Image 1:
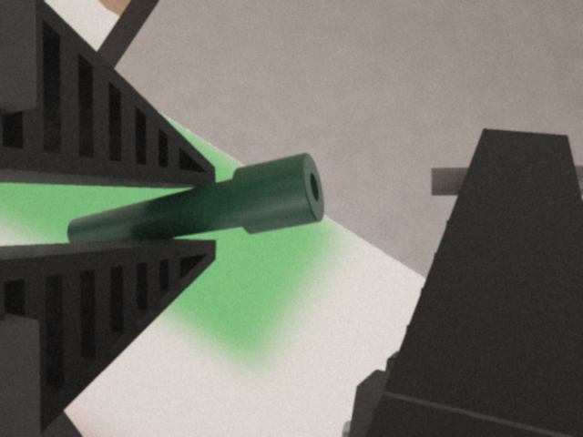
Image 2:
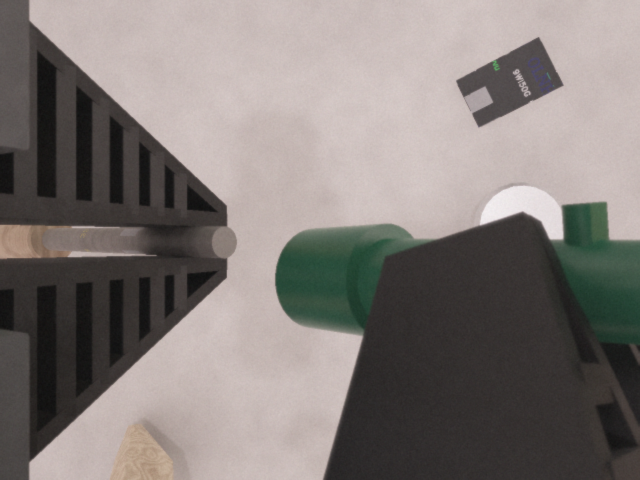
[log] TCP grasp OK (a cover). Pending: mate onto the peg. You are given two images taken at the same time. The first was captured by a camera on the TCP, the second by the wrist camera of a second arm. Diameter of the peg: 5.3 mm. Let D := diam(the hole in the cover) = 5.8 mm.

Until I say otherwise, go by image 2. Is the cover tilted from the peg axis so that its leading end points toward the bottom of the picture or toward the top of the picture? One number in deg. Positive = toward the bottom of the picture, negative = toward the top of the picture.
1.4
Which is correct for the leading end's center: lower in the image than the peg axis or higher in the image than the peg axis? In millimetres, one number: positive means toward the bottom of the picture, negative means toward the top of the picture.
5
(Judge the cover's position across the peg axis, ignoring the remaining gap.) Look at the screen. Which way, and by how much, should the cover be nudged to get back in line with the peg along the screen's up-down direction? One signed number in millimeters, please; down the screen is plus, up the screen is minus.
-5 mm
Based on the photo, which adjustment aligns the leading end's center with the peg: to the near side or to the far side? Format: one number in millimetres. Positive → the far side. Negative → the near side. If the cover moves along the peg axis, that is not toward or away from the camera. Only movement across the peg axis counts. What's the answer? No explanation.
2
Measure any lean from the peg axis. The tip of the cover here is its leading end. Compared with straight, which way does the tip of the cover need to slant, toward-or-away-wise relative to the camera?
Toward the camera
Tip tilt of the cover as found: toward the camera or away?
As found, the tip is tilted 10.6° away from the camera.
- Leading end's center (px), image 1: [314, 187]
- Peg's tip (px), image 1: [431, 181]
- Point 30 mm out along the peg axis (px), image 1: [281, 183]
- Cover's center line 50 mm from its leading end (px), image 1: [97, 231]
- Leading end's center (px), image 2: [314, 278]
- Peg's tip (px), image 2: [224, 242]
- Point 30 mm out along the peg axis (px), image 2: [372, 244]
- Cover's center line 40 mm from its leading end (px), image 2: [612, 290]
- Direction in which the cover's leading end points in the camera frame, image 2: [-0.64, 0.02, 0.77]
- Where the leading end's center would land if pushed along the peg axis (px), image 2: [215, 271]
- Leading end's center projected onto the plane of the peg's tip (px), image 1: [430, 186]
